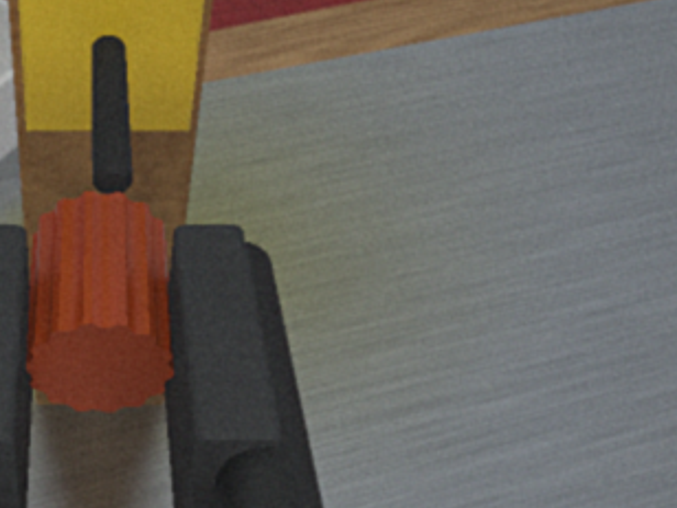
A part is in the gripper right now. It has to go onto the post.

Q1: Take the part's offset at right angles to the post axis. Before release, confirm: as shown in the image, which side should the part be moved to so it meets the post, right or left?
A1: Right
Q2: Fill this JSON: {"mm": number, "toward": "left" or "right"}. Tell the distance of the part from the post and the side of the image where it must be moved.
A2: {"mm": 1.9, "toward": "right"}
